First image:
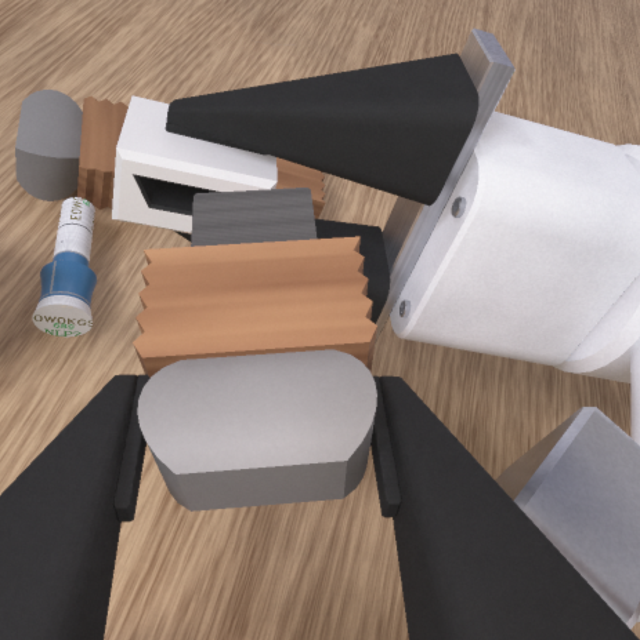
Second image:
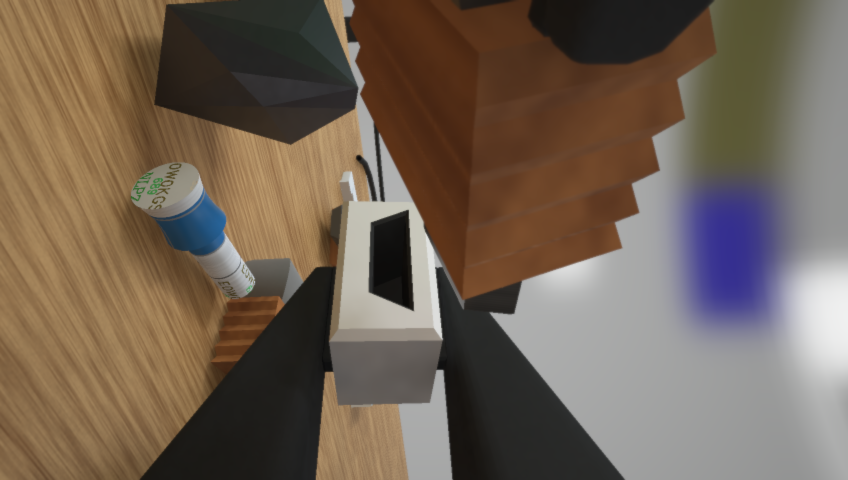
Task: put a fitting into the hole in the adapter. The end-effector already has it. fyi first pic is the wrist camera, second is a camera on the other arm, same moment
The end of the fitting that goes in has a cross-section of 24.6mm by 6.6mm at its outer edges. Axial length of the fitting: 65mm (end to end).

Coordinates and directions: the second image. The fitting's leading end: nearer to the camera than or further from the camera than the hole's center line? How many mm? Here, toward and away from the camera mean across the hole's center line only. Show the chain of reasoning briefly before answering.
The second image: tip at [460, 263], hole at [390, 254]
The first image: tip at [253, 201], hole at [191, 201]
Let g be the gap along the axis, d the offset away from the second image's camera, and s the offset to the right in the second image
s ≈ 12.8 mm
In the second image it looks -1.0 mm out along the axis: 0.67 g + 0.74 d - 0.08 s = -1.0
In the first image it looks 13.0 mm across the axis (right is positive): -0.98 d + 0.18 s = 13.0
Solving: g = 12.1 mm, d = -10.9 mm
Answer: 10.9 mm nearer
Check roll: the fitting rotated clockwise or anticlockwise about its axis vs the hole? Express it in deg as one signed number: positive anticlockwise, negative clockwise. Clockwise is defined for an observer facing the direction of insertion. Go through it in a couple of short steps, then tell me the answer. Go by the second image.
Across its tip, its midline runs from [443, 268] to [478, 257]
Matched to the hole, that would run from [441, 264] to [479, 261]
So it's rolled about 16° anticlockwise
Answer: 16
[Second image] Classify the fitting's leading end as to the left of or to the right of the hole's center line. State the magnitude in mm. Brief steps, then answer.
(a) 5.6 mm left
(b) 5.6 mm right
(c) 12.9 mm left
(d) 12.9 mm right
Tip at [460, 263], hole at [390, 254]
Gap along the axis ≈ 12.1 mm
Pushed straight in, it lands at [451, 306]
Its miss has a component of 66.6 px to the right
Scale that way ≈ 5.18 px/mm
Offset = 66.6 / 5.18 = 12.9 mm
Answer: d
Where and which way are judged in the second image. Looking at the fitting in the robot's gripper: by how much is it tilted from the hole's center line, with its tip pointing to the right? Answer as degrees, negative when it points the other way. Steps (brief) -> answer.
Tip at [460, 263]
30 mm back along its center line: [470, 101]
If it were straight, that would be at [495, 94]
The difference has a component of 25.4 px to the left
At about 8.66 px/mm, that's 25.4 / 8.66 = 2.9 mm
Its back end leans asin(2.9 / 30) = 6° that way, so its tip points to the right
Answer: 6
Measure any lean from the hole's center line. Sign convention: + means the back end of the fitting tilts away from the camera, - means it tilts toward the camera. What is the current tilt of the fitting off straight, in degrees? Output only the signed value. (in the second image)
-4
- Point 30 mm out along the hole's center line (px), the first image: [180, 285]
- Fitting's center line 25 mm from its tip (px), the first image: [257, 288]
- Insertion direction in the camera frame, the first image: [-0.07, -0.72, 0.70]
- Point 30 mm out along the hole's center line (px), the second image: [395, 123]
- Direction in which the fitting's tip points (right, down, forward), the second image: [0.03, 0.65, 0.76]
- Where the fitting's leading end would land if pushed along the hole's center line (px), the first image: [253, 171]
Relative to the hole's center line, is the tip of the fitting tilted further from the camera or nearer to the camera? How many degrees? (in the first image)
6° nearer
